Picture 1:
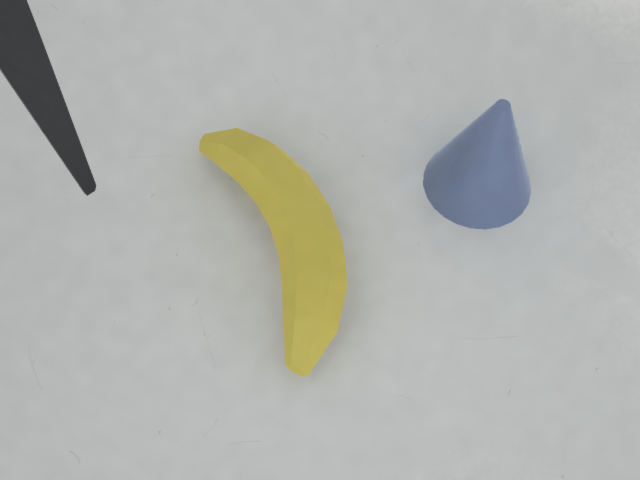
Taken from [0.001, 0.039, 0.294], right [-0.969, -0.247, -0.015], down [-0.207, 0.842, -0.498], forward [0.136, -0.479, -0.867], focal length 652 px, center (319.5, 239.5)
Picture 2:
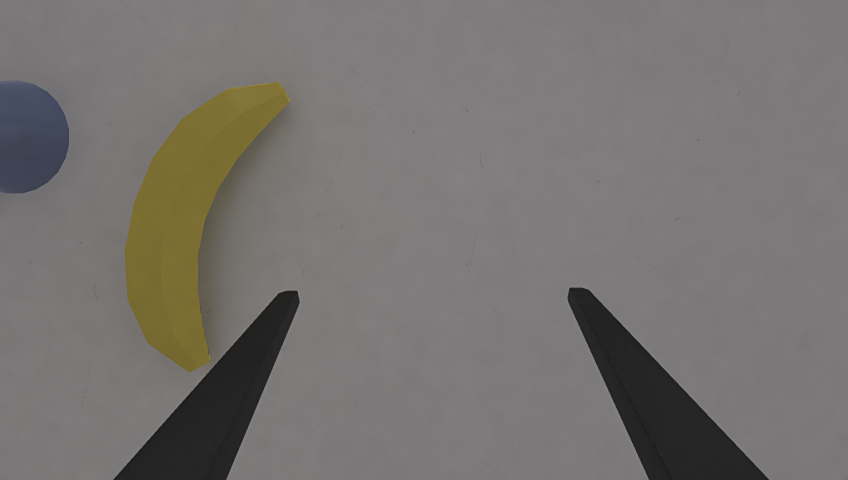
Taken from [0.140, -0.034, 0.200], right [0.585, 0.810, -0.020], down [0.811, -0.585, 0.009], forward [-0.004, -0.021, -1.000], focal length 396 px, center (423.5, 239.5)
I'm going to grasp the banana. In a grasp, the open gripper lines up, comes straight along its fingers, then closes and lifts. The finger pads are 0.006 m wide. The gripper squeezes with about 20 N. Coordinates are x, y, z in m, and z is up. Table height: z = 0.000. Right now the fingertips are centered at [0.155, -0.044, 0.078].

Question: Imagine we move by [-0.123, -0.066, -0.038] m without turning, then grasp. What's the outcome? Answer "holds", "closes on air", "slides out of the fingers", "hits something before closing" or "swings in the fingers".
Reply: closes on air

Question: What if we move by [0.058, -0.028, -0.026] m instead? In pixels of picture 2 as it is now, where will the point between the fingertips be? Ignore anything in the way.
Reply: [462, 452]

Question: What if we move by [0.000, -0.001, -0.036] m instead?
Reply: [430, 283]

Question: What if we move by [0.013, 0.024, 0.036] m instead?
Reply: [558, 305]

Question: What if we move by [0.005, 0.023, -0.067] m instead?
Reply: [477, 253]
